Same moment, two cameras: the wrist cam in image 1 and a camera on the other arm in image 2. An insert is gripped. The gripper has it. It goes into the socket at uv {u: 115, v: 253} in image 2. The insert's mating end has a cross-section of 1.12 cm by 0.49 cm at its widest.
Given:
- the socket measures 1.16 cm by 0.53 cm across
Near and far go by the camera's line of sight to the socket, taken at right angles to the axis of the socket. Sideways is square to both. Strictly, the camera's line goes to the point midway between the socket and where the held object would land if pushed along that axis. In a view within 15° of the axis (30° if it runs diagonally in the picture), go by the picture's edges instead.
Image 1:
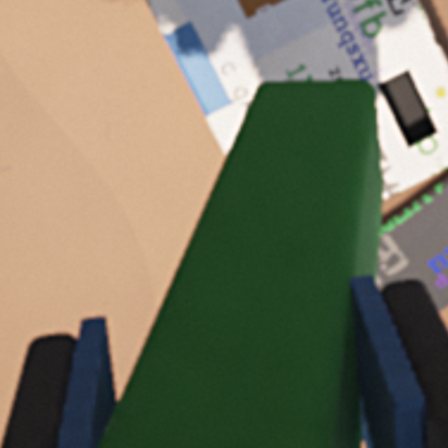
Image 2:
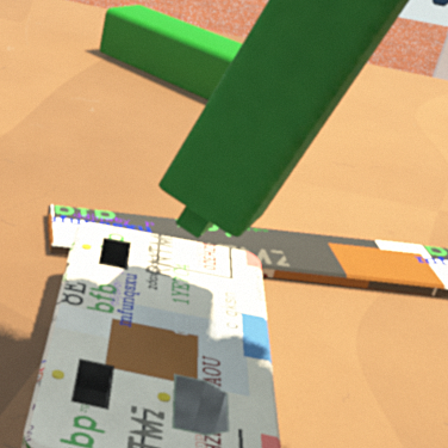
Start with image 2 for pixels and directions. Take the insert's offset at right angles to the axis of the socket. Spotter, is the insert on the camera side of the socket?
Yes
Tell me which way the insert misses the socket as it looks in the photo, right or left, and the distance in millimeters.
Right, 13 millimeters
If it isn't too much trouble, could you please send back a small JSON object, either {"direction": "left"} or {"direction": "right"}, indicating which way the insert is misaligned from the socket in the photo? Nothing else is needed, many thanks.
{"direction": "right"}
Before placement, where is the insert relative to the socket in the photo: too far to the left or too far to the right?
It's too far to the right.
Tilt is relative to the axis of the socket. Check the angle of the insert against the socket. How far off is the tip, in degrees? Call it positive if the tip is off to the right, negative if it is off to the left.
-17°
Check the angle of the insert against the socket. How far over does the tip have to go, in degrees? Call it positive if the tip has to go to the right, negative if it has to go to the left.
+17°
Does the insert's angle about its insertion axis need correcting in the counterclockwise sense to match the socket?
Yes.
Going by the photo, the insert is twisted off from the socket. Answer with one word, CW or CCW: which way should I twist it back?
CCW
